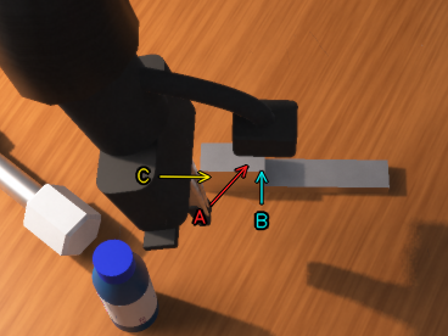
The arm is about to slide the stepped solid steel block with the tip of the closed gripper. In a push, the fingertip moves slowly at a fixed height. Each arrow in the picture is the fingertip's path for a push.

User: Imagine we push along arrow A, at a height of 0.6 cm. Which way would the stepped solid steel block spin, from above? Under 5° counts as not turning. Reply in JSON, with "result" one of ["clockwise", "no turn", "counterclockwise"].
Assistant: {"result": "clockwise"}
